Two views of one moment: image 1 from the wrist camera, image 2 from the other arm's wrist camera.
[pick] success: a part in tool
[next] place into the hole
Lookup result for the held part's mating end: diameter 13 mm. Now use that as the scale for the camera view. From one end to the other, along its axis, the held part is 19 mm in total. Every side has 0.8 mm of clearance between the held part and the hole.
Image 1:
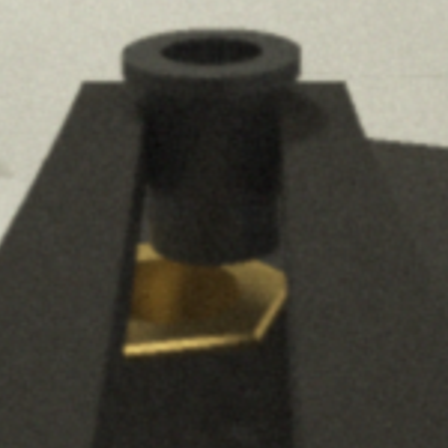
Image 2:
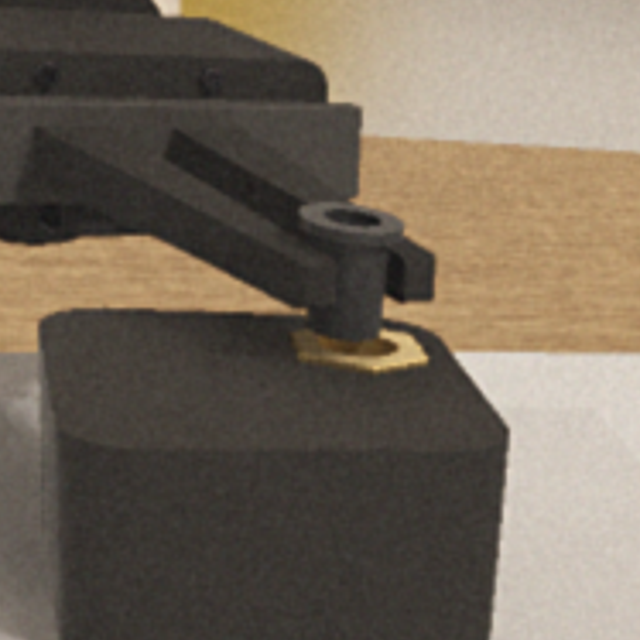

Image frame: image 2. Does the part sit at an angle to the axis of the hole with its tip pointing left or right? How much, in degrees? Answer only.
left, 2°
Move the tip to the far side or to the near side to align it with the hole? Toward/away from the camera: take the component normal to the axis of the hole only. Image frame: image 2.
far side
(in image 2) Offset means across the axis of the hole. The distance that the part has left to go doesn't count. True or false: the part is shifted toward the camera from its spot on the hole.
True
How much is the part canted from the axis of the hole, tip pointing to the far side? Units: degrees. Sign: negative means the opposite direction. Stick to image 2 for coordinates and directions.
+2
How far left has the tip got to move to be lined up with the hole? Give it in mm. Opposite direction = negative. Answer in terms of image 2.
-2.7
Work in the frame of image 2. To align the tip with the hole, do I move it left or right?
right
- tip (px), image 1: [214, 240]
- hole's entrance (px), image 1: [168, 289]
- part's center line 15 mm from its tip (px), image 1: [212, 95]
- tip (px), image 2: [343, 328]
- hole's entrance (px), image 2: [358, 344]
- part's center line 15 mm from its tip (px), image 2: [350, 243]
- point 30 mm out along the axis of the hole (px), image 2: [367, 173]
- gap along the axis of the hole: 4.0 mm
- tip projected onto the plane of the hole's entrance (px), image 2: [341, 350]
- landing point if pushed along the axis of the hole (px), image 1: [215, 277]
